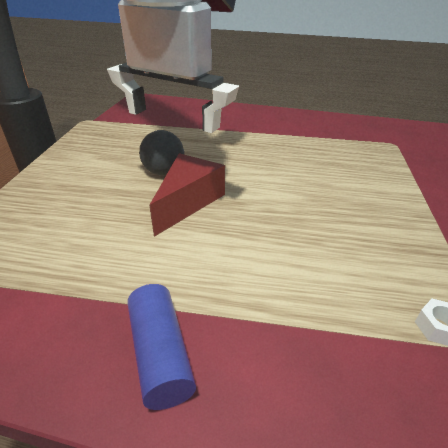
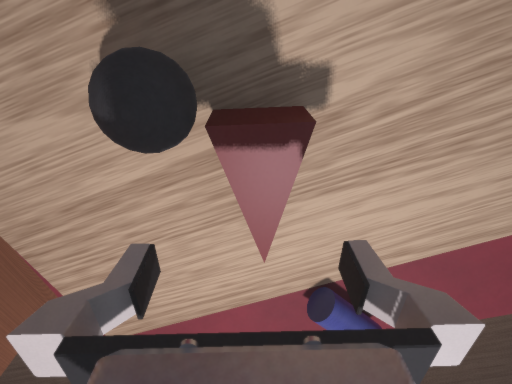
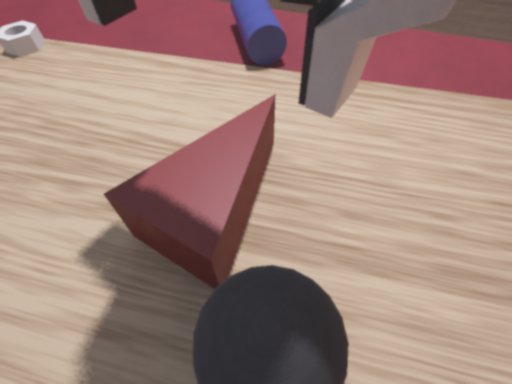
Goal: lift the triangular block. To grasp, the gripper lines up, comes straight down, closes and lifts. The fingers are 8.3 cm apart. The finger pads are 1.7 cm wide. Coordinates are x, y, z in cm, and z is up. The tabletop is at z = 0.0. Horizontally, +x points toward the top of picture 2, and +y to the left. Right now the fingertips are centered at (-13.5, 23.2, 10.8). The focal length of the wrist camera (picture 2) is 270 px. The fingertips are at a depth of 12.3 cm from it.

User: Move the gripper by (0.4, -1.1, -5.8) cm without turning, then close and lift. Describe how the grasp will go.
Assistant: The fingers miss it, and close on air.
